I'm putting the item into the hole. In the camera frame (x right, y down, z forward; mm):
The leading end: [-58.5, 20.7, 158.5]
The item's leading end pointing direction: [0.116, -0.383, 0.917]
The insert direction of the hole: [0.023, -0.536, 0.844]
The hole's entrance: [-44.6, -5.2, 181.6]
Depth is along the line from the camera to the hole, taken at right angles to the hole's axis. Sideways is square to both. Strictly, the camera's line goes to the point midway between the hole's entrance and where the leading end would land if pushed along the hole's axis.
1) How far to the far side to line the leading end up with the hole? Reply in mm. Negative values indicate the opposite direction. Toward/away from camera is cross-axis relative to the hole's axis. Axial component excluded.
-14.6
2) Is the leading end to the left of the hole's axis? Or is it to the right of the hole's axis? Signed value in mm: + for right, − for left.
-6.8
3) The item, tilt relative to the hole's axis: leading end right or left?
right
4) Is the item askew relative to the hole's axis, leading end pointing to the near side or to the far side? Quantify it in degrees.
far side, 6°
